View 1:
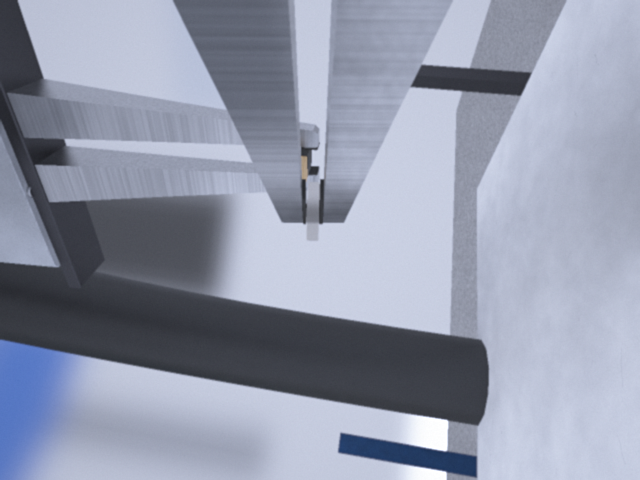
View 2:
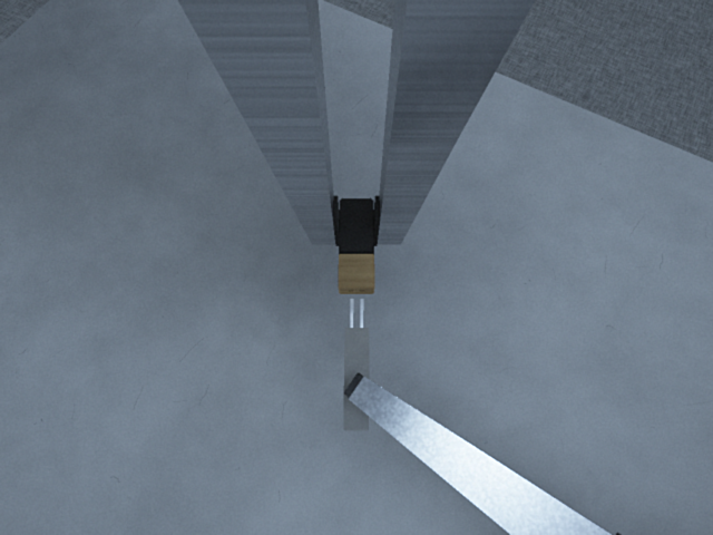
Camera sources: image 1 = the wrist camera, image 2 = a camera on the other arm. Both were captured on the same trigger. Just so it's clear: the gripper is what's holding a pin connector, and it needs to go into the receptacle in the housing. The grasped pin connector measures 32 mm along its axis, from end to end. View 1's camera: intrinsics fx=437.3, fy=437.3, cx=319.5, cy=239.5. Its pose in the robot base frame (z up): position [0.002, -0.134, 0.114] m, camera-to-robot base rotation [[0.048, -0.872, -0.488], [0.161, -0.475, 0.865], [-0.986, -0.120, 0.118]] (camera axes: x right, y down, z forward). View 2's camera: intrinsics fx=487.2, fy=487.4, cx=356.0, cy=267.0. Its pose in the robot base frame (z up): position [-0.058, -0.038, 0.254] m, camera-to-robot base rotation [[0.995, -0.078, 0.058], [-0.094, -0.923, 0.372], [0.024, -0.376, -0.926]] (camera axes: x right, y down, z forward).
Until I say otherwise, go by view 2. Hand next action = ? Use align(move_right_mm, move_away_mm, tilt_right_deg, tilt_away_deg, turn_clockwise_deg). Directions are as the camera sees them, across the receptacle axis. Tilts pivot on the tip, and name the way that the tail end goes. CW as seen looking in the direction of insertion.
align(-0.1, -6.5, 0, -6, -1)
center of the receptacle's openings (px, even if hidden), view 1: (294, 178)
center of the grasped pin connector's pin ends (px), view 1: (314, 179)
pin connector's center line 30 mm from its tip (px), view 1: (312, 228)
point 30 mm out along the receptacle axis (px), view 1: (278, 225)
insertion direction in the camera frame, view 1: [0.10, -0.56, 0.82]
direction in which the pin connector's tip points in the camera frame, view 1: [0.00, -0.57, 0.82]
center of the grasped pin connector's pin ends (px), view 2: (357, 299)
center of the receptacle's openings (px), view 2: (356, 291)
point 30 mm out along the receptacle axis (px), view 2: (356, 420)
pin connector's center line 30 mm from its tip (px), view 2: (356, 421)
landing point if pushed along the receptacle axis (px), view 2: (357, 298)
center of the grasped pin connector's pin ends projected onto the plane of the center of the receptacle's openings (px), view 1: (314, 179)
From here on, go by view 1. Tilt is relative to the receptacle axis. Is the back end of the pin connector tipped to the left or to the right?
right
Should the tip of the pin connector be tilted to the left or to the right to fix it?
The tip should be tilted to the right.
